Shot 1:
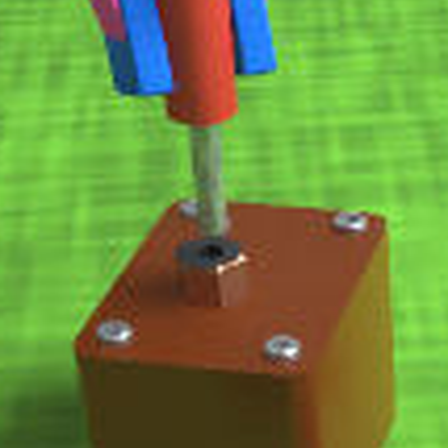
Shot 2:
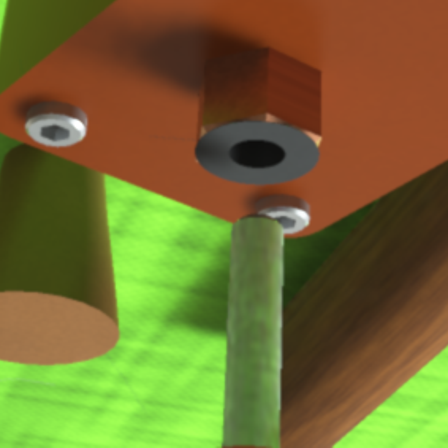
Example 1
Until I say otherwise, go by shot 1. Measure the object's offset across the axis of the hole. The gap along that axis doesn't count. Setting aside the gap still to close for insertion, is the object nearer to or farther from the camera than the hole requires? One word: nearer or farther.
nearer

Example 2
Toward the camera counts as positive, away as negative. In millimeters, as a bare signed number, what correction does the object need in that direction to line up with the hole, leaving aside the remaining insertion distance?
-2.7

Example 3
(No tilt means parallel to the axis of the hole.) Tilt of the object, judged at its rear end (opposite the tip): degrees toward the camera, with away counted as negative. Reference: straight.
2.2°

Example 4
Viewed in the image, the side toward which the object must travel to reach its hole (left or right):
Left
